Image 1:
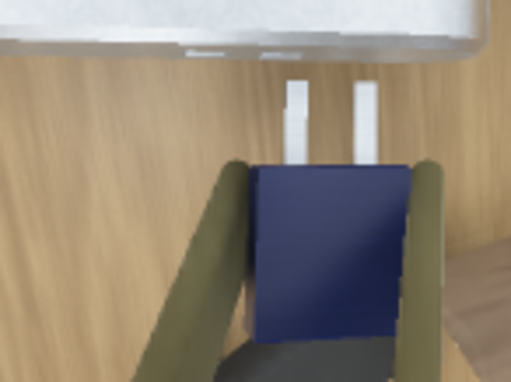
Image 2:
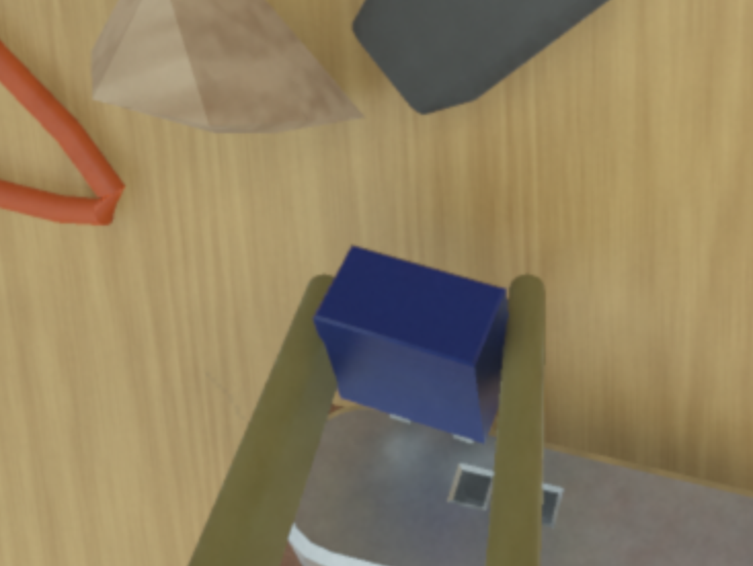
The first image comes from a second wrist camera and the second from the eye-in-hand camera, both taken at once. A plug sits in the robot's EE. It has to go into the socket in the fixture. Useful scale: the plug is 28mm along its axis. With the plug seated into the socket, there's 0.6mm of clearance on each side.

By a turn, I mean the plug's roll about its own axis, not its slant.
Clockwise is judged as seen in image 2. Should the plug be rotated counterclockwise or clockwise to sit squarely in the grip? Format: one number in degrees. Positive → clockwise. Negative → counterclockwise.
-18
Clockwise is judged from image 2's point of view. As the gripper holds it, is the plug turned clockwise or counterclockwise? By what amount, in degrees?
18° clockwise
